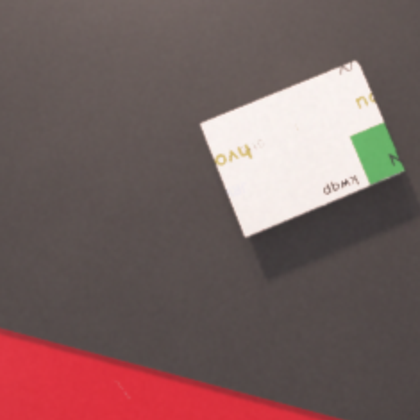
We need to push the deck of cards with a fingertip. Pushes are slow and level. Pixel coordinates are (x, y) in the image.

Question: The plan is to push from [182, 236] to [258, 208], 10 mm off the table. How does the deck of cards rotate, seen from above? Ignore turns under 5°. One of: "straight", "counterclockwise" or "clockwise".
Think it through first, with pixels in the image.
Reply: In the image, it goes mostly right.
The center of mass is at [302, 149].
The push's line passes below the center of mass.
Pushing right, below the center of mass, turns it counterclockwise.
Answer: counterclockwise
